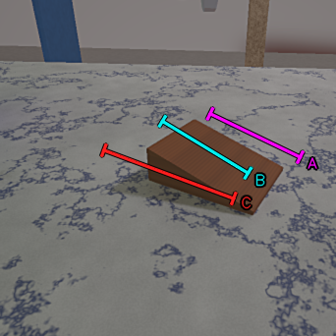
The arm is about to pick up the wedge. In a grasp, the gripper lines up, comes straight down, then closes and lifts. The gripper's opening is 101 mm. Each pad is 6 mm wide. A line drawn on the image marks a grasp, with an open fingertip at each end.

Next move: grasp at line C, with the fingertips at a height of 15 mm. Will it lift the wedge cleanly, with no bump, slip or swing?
No
